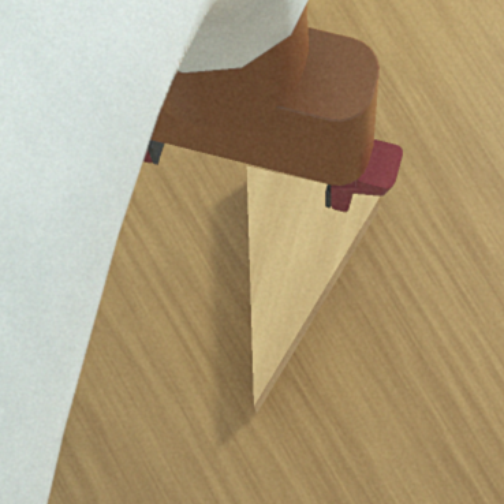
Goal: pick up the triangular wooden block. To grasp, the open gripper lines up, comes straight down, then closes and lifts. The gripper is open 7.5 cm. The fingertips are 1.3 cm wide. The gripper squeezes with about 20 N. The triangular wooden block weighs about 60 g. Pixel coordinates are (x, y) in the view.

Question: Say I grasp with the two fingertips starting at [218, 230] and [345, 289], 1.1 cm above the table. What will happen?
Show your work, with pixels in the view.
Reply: Way in: clear.
The fingers overlap it by 1.2 cm from their tips.
Width at the pads: 5.1 cm
Once gripped, the pads press on it about 15° from head-on.
Weight: about 60 g
Center of mass: [294, 260], 0.3 cm horizontally from the middle of where it's gripped
The pads can hold that.
Answer: It's held firmly, and lifts cleanly.
